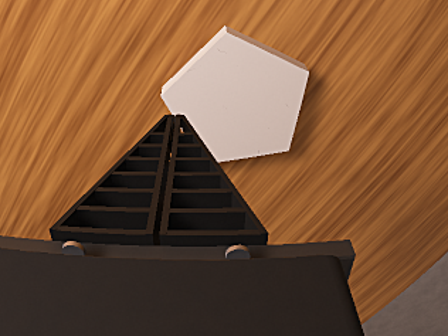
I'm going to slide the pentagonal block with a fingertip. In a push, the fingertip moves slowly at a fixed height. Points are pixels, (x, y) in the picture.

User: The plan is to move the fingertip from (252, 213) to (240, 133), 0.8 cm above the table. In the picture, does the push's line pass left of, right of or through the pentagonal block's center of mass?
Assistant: Through it

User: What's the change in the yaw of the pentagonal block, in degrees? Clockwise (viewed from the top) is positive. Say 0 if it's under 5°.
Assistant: 0
